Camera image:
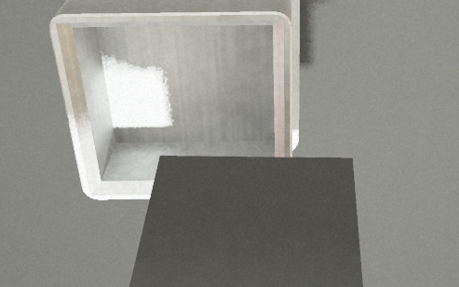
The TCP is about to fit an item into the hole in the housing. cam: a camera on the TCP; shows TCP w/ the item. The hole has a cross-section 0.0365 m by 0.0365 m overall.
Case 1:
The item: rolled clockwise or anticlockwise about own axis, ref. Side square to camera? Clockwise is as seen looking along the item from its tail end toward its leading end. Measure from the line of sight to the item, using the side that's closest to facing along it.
anticlockwise
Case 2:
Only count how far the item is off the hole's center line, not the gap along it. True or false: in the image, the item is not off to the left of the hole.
True
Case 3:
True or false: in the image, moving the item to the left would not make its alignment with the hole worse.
True
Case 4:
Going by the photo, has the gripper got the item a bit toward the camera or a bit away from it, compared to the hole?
A bit away from the camera, 8.7 mm.
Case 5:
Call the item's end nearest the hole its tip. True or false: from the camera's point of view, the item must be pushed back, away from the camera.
False
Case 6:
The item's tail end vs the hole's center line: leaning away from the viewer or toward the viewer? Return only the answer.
away
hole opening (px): (179, 114)
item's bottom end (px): (259, 209)
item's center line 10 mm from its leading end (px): (255, 263)
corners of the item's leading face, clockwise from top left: (160, 154), (352, 156), (341, 255), (182, 252)
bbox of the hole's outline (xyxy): [68, 30, 275, 188]
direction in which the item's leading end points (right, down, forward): [0.01, -0.63, 0.78]
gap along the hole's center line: 13.7 mm
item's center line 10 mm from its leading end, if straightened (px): (257, 255)
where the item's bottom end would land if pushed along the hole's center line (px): (260, 158)
